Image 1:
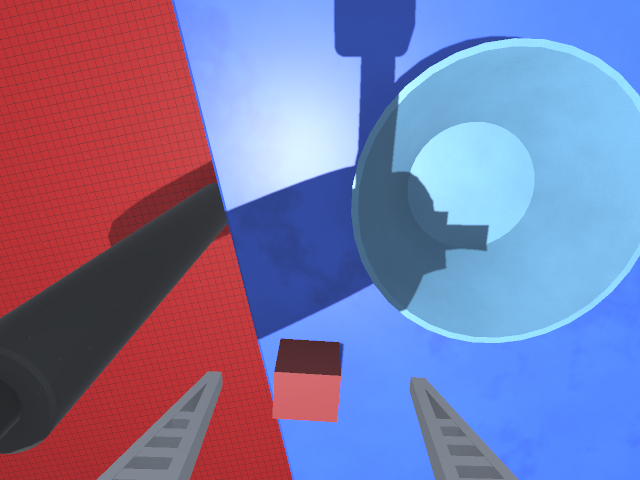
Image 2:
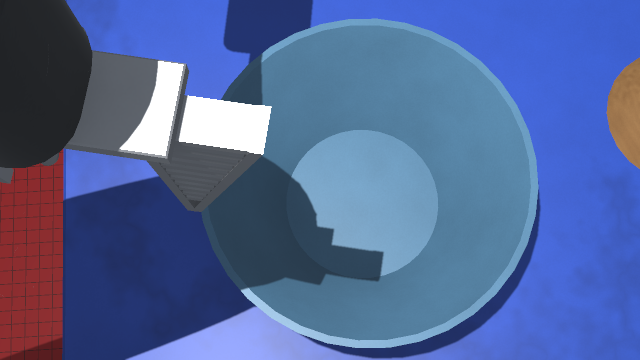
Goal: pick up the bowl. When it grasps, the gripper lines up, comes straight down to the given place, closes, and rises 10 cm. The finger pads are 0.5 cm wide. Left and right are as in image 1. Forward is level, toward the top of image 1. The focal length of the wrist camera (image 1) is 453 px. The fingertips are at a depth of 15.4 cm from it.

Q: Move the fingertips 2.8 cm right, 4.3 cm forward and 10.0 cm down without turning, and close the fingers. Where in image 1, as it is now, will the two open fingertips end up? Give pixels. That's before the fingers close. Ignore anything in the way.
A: (312, 199) and (433, 203)

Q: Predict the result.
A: It swings in the fingers, since they grip too far from its center of mass.

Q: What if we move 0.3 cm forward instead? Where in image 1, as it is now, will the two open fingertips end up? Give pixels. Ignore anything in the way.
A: (221, 371) and (410, 376)

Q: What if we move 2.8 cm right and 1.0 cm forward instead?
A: (305, 352) and (496, 357)
